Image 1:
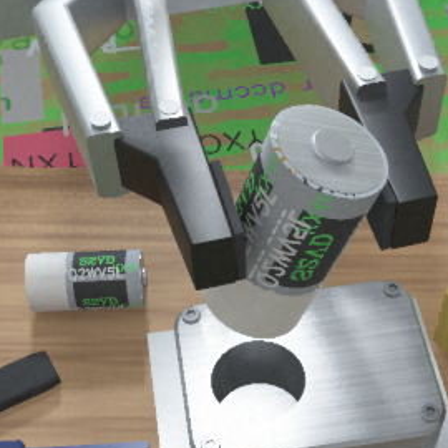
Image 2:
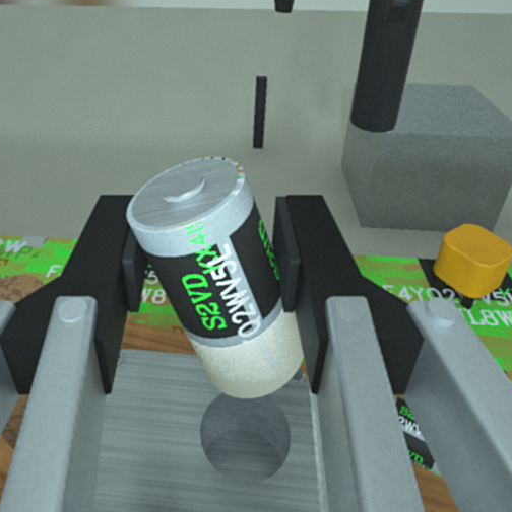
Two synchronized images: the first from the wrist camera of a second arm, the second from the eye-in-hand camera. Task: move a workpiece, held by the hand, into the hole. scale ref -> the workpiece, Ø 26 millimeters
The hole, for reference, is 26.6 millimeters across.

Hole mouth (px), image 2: (245, 431)
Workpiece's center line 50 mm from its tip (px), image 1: (331, 149)
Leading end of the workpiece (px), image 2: (254, 350)
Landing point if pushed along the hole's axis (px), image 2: (248, 432)
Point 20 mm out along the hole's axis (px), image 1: (257, 338)
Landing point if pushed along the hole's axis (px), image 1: (254, 379)
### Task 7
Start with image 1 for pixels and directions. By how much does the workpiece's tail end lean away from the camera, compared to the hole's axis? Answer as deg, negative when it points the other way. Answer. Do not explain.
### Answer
1
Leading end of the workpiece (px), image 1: (252, 296)
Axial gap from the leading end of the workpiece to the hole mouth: 37.8 mm
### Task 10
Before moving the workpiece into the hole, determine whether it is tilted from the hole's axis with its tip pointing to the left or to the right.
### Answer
Left
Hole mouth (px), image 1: (258, 379)
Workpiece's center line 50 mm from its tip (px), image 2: (184, 189)
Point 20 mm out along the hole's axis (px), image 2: (247, 390)
